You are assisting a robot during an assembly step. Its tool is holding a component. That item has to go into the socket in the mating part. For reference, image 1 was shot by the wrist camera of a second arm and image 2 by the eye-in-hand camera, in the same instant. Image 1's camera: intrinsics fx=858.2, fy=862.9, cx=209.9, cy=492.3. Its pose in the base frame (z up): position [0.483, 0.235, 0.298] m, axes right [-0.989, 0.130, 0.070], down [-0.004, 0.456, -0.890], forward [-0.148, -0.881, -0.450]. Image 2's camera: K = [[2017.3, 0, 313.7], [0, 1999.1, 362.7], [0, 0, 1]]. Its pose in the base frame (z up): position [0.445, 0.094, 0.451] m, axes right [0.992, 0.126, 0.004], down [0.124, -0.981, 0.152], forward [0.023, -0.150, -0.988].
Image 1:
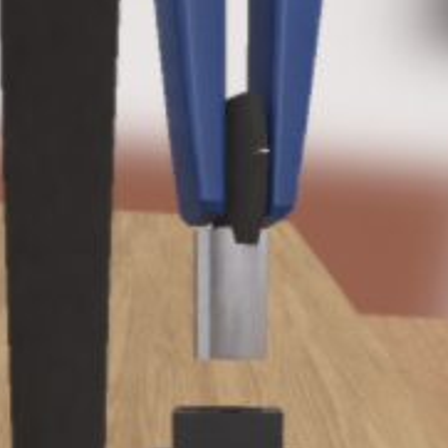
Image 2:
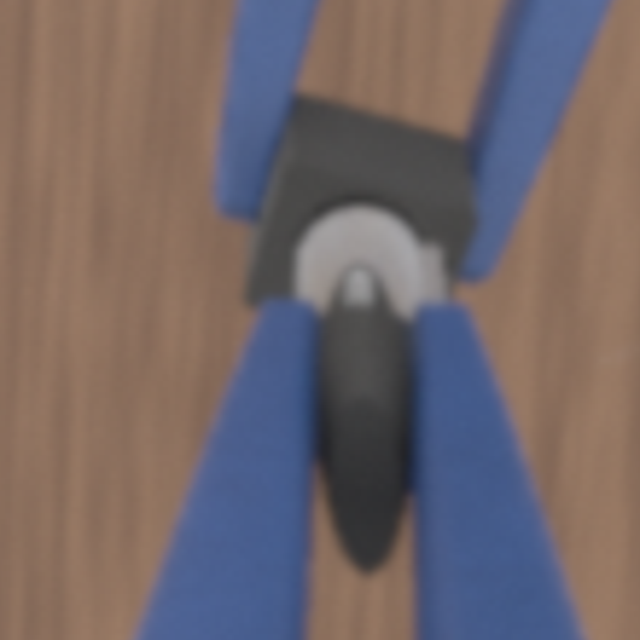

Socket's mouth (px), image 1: (227, 409)
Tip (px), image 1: (235, 358)
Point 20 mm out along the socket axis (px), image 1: (228, 309)
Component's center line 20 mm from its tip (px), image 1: (236, 254)
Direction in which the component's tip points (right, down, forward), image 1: [-0.01, 0.98, 0.17]
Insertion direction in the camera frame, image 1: [-0.01, 0.98, 0.17]
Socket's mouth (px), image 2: (359, 260)
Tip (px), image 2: (359, 262)
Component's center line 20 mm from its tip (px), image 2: (361, 345)
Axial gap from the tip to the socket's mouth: 10.3 mm
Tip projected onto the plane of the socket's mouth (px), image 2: (358, 225)
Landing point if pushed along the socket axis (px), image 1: (234, 411)
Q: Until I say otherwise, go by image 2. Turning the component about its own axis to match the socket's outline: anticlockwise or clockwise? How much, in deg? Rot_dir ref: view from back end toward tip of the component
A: Clockwise, 19 deg
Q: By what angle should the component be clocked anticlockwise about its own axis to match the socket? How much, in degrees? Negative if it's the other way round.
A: -19
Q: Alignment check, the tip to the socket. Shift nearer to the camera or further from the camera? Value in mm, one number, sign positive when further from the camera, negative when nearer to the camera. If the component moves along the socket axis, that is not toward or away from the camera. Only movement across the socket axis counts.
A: 4.2
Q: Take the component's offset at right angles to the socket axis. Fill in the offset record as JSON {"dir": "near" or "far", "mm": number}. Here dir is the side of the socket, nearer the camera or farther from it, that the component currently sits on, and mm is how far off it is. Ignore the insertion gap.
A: {"dir": "near", "mm": 4.2}
